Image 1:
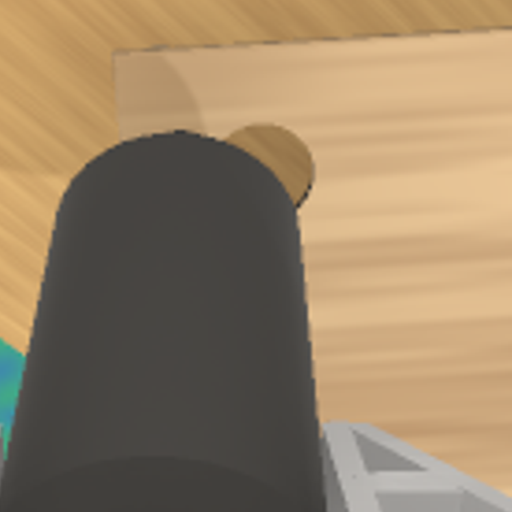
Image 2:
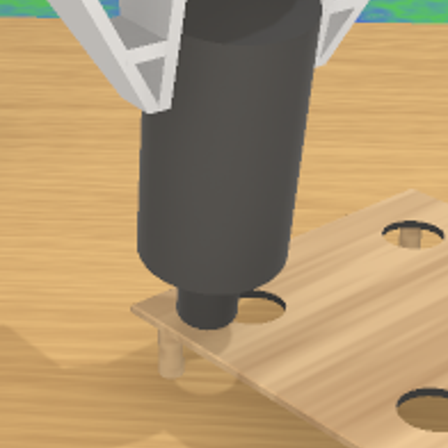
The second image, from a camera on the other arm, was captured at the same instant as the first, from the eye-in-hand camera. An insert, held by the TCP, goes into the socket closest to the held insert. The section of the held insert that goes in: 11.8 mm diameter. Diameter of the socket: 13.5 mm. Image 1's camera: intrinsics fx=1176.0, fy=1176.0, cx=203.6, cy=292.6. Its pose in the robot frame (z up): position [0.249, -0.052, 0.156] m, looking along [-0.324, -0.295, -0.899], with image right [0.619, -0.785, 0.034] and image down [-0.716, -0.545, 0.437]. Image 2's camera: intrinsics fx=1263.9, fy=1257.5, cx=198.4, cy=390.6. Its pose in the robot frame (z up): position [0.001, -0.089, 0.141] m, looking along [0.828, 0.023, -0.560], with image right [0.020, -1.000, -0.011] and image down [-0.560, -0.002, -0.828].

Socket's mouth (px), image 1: (261, 174)
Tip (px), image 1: (181, 170)
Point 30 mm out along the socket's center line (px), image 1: (283, 275)
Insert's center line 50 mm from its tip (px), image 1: (165, 454)
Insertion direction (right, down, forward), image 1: [-0.03, -0.44, 0.90]
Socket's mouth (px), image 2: (252, 306)
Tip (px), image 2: (206, 311)
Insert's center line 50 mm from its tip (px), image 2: (227, 82)
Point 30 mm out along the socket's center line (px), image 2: (254, 165)
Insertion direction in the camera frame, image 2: [0.01, 0.83, 0.56]
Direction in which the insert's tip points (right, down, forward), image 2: [-0.06, 0.72, 0.69]
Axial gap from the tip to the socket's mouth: 2 mm
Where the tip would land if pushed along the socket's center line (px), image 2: (206, 319)
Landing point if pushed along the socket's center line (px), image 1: (180, 164)
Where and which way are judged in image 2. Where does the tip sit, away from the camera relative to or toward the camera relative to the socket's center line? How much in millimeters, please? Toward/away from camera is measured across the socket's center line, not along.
Toward, 5 mm
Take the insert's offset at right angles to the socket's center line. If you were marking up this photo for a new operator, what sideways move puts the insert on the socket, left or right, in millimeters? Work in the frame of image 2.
Right, 9 mm
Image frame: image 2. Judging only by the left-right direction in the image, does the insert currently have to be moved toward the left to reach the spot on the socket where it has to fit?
No
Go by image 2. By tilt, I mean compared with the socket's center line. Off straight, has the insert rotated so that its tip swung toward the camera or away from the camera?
Away from the camera
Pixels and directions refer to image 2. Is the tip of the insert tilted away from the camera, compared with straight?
Yes
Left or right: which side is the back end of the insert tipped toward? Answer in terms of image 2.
Right
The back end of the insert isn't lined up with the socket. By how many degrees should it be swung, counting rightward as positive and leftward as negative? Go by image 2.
-4°
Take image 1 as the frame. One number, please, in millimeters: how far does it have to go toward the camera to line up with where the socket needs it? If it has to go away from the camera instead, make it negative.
-3 mm
